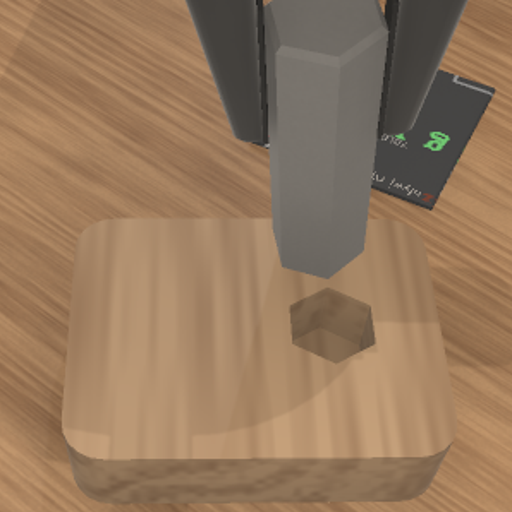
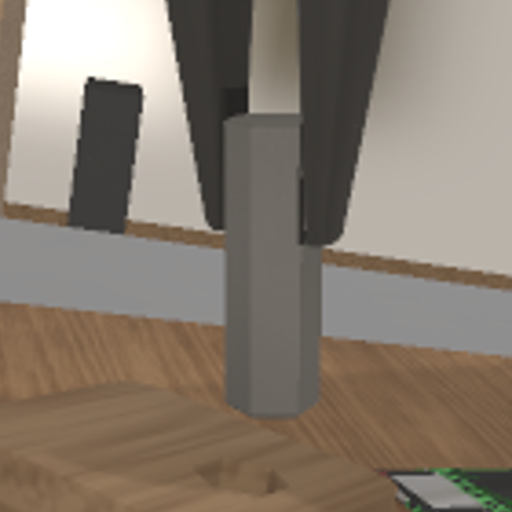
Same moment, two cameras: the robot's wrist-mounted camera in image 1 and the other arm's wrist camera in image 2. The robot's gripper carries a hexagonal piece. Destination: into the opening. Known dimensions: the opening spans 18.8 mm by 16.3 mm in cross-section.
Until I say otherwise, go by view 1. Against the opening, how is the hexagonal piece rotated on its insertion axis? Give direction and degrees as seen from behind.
Anticlockwise 8°
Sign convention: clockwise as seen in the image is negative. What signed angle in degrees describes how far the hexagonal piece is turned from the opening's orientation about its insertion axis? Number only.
8
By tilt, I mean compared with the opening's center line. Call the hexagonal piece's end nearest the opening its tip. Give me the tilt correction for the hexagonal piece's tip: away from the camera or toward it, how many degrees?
Toward the camera, 8°
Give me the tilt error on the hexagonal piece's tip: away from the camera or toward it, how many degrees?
Away from the camera, 8°
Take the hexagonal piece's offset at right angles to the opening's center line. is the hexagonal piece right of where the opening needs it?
no
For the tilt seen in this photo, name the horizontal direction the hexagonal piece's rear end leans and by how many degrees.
Left, 5°
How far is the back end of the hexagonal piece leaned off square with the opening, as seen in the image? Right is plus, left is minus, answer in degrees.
-5°
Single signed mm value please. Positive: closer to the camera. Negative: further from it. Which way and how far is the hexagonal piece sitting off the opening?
-10.2
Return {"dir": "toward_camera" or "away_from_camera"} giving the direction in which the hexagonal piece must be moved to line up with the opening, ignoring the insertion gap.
{"dir": "toward_camera"}
